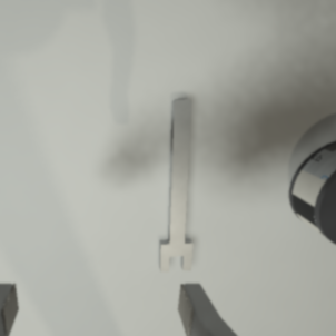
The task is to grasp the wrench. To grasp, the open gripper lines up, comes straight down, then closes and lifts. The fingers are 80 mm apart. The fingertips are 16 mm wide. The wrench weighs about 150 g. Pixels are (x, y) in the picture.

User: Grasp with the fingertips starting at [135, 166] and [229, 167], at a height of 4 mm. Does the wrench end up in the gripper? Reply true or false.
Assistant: true
